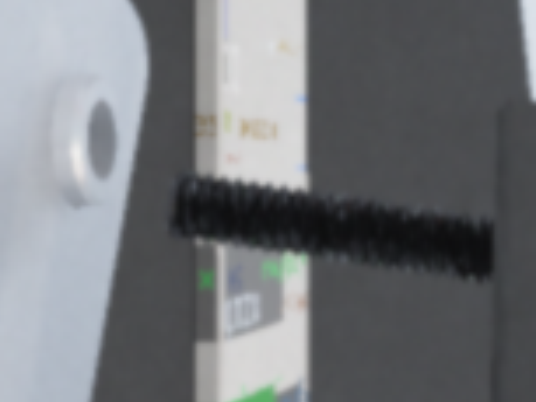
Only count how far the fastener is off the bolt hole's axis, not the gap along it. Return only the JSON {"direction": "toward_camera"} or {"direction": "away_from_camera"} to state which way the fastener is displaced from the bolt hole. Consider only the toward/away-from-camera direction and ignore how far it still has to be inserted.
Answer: {"direction": "away_from_camera"}

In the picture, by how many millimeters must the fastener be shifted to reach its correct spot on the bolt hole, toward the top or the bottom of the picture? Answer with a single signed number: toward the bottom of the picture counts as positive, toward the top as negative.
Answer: -4.4 mm

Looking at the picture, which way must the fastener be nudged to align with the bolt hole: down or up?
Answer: Up

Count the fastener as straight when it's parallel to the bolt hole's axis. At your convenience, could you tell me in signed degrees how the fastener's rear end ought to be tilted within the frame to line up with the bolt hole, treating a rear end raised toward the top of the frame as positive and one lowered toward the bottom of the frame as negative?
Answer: +8°
